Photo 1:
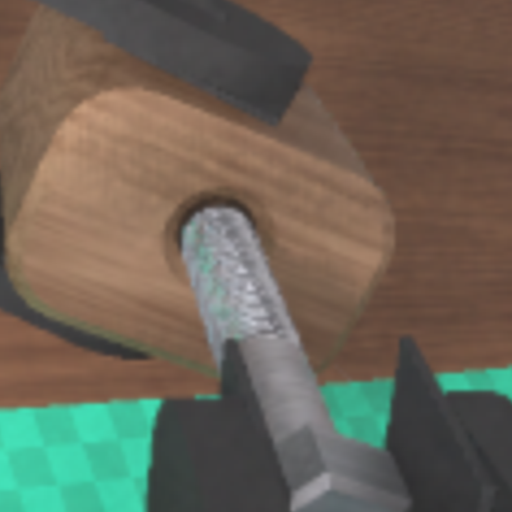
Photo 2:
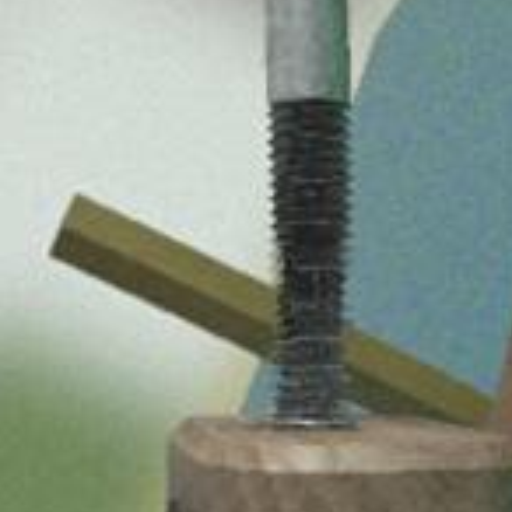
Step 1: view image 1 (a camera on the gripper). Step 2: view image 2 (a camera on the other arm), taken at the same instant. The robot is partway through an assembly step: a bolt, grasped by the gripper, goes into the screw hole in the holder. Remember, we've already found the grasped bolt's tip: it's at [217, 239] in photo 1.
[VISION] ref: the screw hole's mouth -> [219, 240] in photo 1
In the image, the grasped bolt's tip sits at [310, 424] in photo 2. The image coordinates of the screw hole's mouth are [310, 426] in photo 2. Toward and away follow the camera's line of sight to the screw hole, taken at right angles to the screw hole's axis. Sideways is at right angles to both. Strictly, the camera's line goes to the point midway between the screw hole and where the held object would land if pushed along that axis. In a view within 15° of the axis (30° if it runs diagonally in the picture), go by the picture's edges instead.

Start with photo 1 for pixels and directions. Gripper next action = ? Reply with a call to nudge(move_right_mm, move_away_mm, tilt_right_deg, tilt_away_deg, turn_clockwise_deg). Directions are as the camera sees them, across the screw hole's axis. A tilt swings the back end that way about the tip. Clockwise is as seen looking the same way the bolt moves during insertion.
nudge(0.1, 0.2, 0, 0, 0)
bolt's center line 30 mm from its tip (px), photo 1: [289, 441]
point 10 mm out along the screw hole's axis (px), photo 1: [240, 297]
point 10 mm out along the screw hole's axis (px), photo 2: [311, 277]
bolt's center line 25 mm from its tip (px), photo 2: [307, 55]
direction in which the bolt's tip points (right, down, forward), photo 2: [0.00, 1.00, 0.03]
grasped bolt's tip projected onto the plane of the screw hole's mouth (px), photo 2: [310, 426]
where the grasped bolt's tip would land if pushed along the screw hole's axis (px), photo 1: [217, 238]
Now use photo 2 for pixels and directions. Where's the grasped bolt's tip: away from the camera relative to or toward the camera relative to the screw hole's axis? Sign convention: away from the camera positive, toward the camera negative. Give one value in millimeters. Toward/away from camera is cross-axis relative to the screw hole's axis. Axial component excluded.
-0.2
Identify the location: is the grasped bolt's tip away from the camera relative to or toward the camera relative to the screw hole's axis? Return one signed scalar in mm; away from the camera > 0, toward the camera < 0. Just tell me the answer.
-0.2
